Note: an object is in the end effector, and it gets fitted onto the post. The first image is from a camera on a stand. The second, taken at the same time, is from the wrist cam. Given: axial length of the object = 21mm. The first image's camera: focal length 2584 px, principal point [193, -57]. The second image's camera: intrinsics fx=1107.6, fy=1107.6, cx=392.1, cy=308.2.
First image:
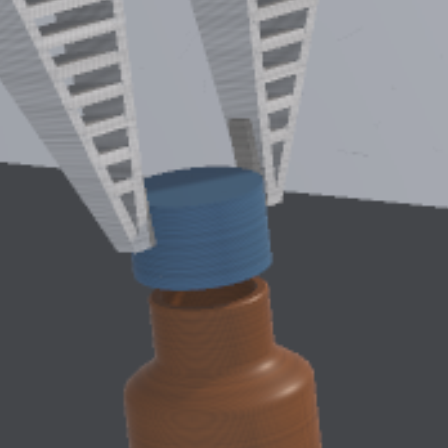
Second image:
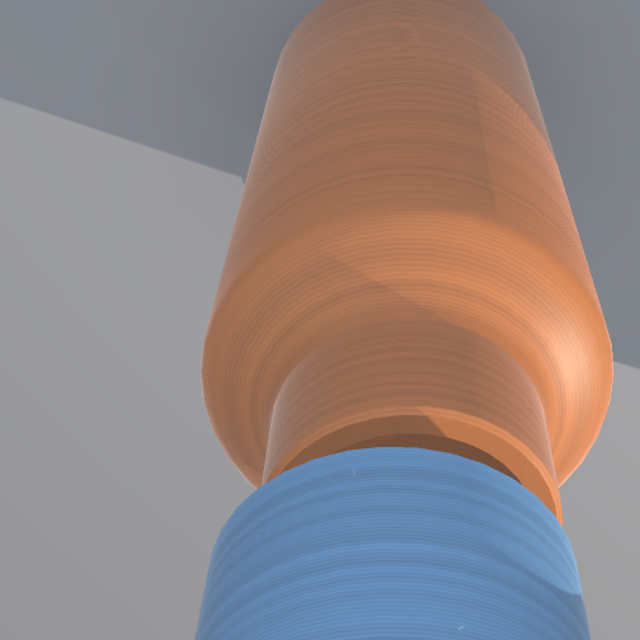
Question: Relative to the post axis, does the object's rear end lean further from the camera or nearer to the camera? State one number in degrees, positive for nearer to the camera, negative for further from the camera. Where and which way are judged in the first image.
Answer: 0
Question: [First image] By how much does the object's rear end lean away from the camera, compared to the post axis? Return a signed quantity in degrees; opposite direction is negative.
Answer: 0
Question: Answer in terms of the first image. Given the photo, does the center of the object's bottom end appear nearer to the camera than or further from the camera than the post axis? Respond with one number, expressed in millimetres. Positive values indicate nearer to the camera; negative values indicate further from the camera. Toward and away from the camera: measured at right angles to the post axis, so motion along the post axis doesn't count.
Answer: 1.8
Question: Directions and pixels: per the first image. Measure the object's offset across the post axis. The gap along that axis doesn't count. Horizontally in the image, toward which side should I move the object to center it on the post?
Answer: The right.
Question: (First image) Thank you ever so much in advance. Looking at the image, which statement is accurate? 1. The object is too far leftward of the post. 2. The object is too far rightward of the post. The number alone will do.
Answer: 1
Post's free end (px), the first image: [208, 290]
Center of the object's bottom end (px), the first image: [202, 268]
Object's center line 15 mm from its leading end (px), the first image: [196, 209]
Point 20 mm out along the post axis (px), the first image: [199, 212]
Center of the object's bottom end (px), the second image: [392, 589]
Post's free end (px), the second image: [409, 532]
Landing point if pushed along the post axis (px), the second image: [392, 540]
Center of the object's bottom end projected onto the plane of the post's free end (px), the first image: [205, 292]
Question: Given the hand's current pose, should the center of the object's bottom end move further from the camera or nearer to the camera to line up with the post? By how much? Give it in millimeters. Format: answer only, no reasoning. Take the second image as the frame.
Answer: Nearer, 1.0 mm
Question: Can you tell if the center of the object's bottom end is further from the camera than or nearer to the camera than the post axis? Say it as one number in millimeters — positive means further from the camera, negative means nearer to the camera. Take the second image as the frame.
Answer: 1.0
